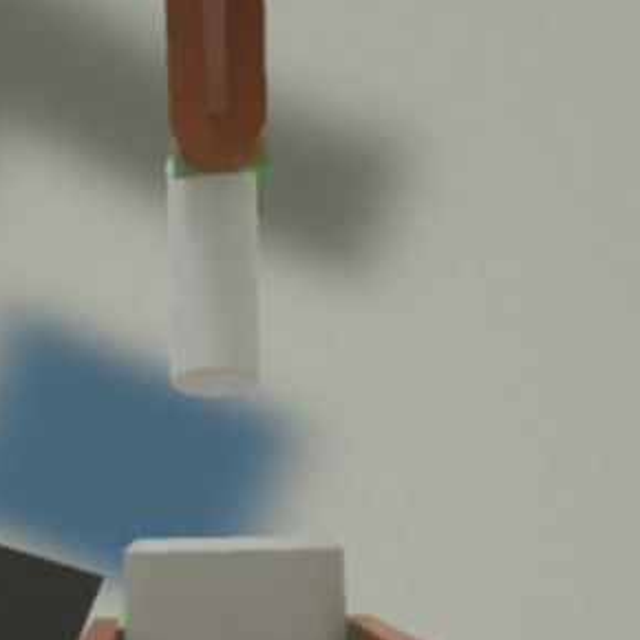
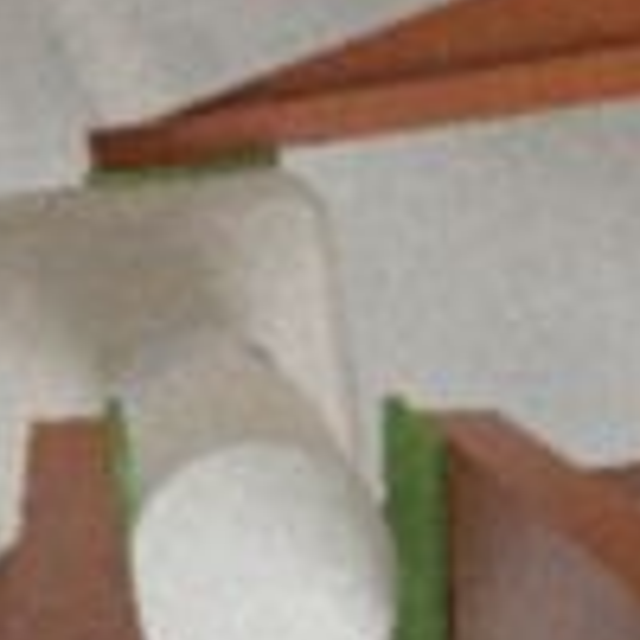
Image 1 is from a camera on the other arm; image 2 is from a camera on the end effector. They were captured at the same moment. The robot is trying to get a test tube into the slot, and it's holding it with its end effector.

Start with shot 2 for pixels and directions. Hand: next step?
Shift the test tube 3 mm toward the bottom of the picture. Then push it straight in.
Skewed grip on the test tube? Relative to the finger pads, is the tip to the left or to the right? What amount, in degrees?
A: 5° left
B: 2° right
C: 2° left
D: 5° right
B
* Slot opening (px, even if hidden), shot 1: (206, 541)
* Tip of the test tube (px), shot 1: (216, 385)
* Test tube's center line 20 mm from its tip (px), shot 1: (213, 282)
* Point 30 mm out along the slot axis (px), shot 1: (202, 380)
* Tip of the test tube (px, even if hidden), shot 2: (226, 455)
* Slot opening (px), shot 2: (204, 428)
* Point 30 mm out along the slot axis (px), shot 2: (231, 489)
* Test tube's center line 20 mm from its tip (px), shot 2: (240, 504)
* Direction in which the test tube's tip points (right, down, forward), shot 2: [0.09, 0.00, 1.00]
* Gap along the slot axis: 29 mm
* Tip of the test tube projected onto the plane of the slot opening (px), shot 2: (201, 400)
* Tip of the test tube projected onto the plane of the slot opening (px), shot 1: (220, 540)
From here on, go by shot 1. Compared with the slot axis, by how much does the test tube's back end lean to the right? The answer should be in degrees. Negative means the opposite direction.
0
